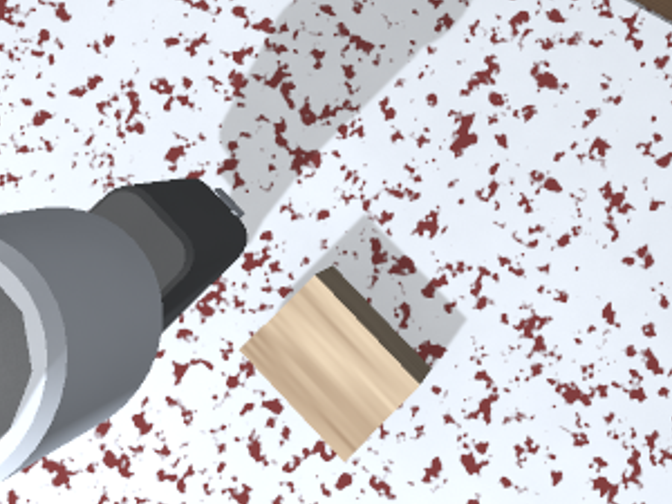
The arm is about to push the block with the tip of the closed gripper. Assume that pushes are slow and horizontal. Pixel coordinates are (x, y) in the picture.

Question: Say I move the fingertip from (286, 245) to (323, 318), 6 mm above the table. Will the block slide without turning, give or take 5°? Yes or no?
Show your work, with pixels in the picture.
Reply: In the picture, it goes mostly down.
The center of mass is at (338, 359). Projected to the push's height, it's at (342, 356).
The push's line passes through the center of mass.
Pushing down, through the center of mass, slides it with almost no turn.
Answer: Yes
